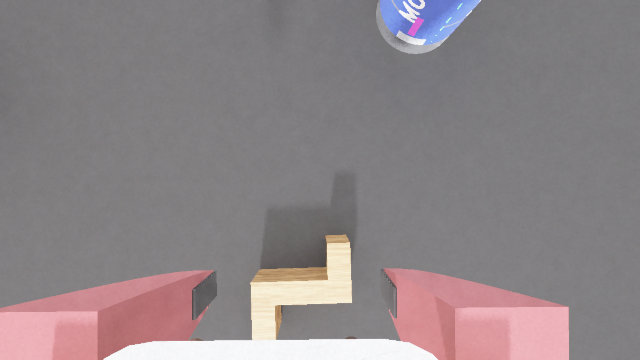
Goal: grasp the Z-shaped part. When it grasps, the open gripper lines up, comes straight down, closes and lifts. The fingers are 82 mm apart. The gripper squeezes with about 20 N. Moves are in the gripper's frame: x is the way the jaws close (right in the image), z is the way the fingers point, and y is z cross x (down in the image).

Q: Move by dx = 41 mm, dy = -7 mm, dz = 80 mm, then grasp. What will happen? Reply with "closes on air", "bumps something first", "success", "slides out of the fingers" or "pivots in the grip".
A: success

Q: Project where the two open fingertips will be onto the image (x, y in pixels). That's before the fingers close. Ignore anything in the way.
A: [305, 235] and [407, 235]

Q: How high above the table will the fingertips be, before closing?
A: 14 mm

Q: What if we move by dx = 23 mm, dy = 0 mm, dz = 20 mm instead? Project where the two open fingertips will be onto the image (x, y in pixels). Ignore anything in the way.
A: [271, 269] and [412, 268]

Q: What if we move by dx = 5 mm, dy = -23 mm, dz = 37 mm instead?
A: [246, 224] and [374, 223]
